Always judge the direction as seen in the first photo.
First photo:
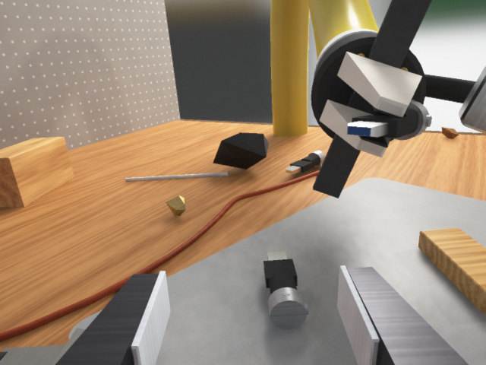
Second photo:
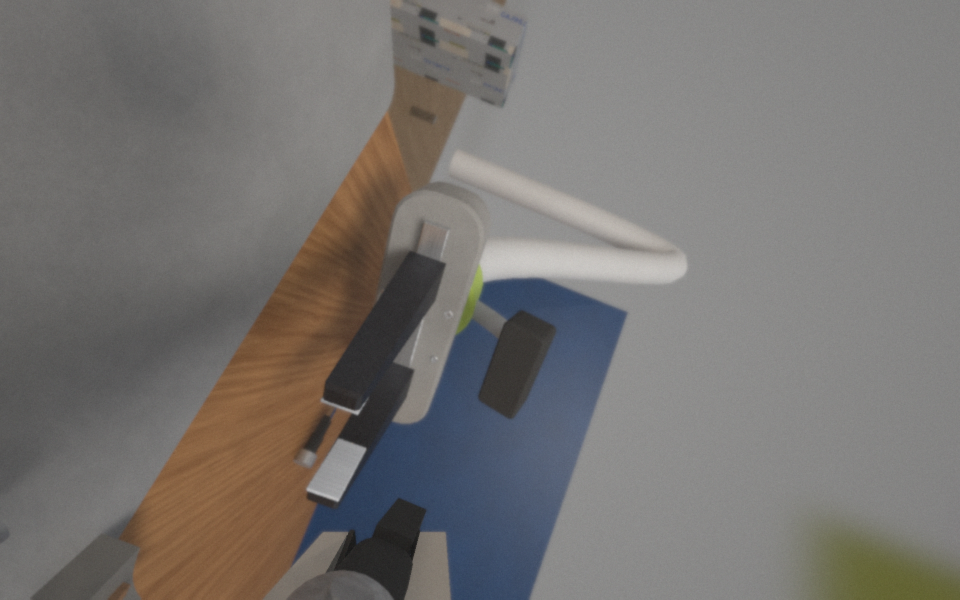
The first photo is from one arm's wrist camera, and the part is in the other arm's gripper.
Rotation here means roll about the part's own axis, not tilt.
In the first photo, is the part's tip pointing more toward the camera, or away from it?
Toward
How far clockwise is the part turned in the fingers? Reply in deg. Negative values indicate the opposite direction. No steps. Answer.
-20.6
